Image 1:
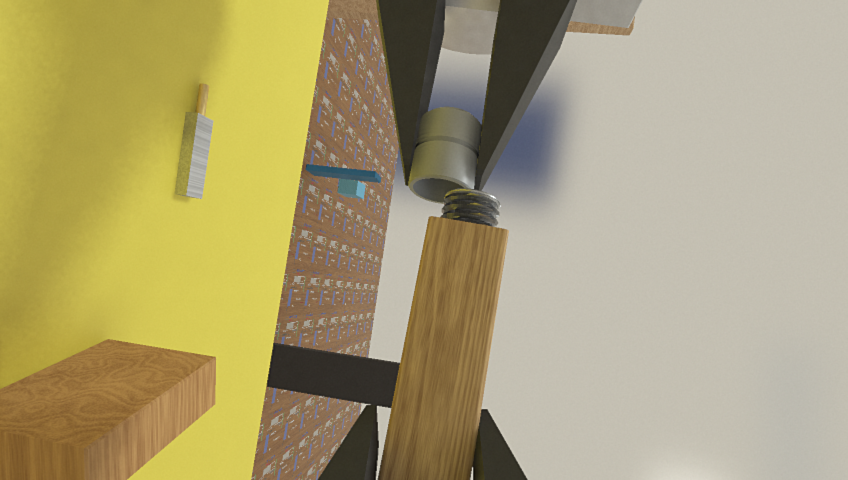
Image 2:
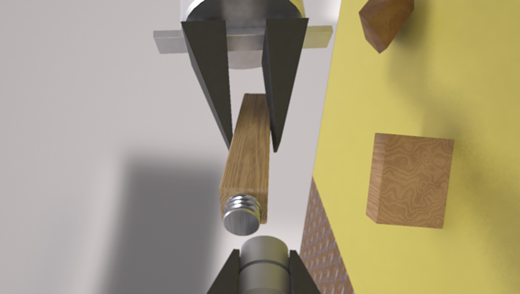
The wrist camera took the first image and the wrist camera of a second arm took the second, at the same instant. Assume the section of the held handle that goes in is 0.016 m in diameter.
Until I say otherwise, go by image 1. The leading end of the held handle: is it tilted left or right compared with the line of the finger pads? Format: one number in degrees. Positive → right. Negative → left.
+9
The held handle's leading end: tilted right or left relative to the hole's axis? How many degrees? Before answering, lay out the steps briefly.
Leading end at (472, 199)
50 mm back along its center line: (440, 384)
If it were straight, that would be at (446, 385)
The difference has a component of 5.9 px left
At about 4.08 px/mm, that's 5.9 / 4.08 = 1.4 mm
Its tail end leans asin(1.4 / 50) = 2° that way, so its leading end points right
Answer: right, 2°
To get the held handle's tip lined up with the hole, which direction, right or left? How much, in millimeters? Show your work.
Leading end at (472, 199), hole at (440, 191)
Gap along the axis ≈ 5.6 mm
Pushed straight in, it lands at (475, 181)
Its miss has a component of 32.9 px right
Scale that way ≈ 3.47 px/mm
Offset = 32.9 / 3.47 = 9.5 mm
Answer: left, 9.5 mm
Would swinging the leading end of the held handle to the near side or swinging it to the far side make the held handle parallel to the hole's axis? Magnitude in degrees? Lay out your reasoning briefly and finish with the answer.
If it were straight, the held handle would be seen about 66° from end-on
It's seen about 68° from end-on
Its tail end leans 68 - 66 = 2° to the far side, so its leading end points to the near side
Answer: far side, 2°
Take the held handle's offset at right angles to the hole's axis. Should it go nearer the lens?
No
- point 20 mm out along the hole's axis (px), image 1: (429, 254)
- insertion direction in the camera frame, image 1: [0.16, -0.93, 0.32]
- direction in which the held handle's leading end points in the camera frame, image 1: [0.19, -0.94, 0.28]
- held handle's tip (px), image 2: (241, 223)
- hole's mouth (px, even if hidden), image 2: (264, 250)
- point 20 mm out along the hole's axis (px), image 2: (264, 214)
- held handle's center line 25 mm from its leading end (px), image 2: (246, 185)
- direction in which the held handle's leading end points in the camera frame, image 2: [-0.05, 0.52, -0.85]
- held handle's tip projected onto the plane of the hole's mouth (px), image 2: (240, 234)
